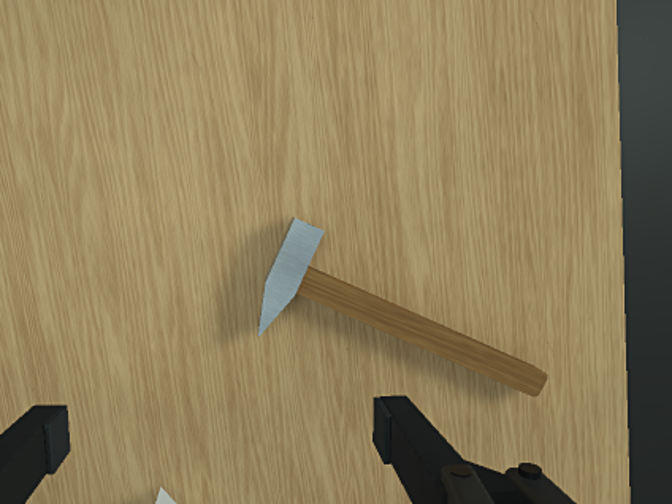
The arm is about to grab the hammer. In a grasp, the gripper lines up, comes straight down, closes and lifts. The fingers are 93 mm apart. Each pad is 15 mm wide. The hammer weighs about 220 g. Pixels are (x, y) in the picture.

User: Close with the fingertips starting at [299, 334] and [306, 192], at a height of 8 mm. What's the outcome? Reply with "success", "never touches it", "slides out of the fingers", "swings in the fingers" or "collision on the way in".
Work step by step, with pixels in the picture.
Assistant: Way in: clear.
The fingers overlap it by 13 mm from their tips.
Width at the pads: 51 mm
Once gripped, the pads press on it about 20° from head-on.
Weight: about 220 g
Center of mass: [305, 276], 9 mm horizontally from the middle of where it's gripped
The pads can hold that.
Answer: success
